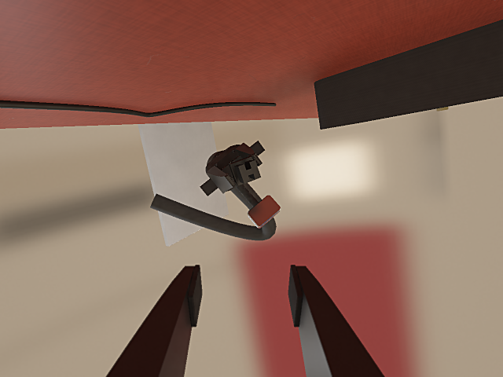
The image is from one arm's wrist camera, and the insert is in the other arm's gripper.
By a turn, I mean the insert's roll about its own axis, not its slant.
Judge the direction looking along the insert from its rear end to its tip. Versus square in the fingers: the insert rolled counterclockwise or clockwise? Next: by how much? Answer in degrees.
Counterclockwise, 18°
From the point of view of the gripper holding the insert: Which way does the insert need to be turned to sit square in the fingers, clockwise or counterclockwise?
Clockwise
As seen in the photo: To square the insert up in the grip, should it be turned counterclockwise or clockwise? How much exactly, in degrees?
Counterclockwise, 18°
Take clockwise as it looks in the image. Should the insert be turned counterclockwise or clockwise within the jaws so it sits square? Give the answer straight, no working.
Counterclockwise
